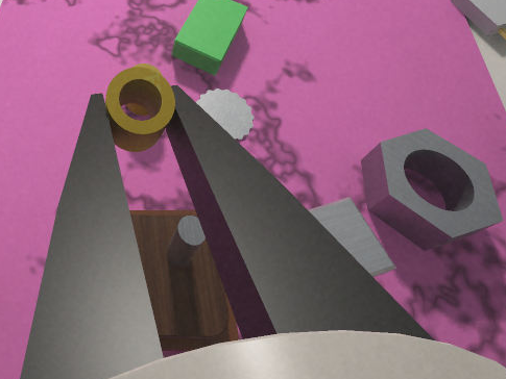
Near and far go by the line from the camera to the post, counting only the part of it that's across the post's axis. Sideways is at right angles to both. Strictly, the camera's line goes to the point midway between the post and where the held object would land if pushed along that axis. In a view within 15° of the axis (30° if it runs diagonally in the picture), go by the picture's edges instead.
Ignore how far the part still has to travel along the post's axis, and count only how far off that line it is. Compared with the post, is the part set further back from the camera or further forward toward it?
Further back

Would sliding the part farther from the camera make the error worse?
Yes

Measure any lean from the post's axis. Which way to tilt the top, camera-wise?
Away from the camera.

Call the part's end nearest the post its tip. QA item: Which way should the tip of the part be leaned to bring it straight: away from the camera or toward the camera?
The tip should be leaned 10° toward the camera.

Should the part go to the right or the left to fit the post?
It should go to the right.

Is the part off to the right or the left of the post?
It's off to the left.

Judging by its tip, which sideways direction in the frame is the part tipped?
Left
